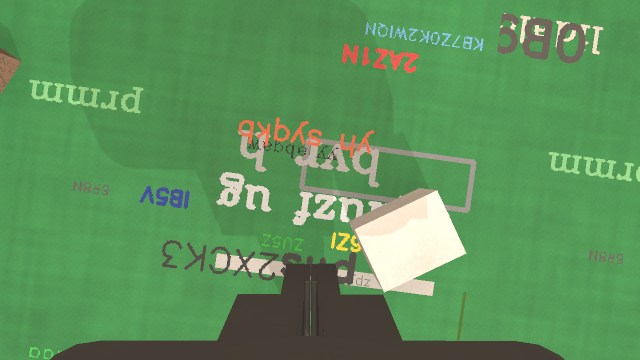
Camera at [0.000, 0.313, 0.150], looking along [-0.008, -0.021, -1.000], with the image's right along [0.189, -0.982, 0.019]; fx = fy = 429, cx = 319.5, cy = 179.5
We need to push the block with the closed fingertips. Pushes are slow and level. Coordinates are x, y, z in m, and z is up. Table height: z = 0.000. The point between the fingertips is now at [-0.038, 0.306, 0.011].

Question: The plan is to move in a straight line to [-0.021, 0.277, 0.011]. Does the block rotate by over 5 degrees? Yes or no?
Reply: Yes
